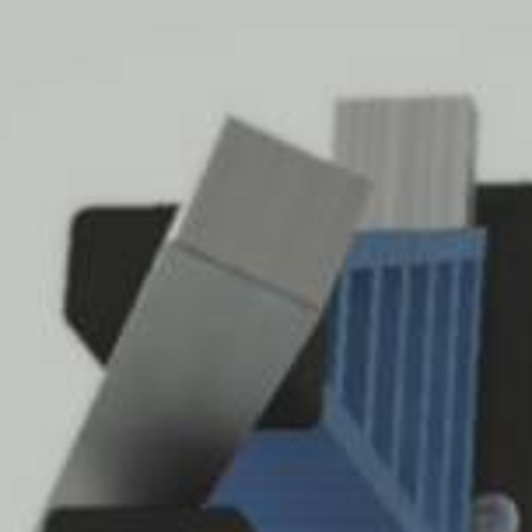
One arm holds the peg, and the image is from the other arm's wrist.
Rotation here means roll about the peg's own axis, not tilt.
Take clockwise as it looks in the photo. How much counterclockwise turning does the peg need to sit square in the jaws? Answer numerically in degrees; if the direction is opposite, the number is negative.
18
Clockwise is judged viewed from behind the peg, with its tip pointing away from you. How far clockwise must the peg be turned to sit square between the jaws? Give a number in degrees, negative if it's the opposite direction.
18
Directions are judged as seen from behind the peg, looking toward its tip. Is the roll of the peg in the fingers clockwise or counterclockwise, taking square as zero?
counterclockwise
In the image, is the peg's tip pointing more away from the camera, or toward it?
toward
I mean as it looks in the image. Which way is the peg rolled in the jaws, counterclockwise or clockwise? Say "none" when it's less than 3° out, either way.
clockwise
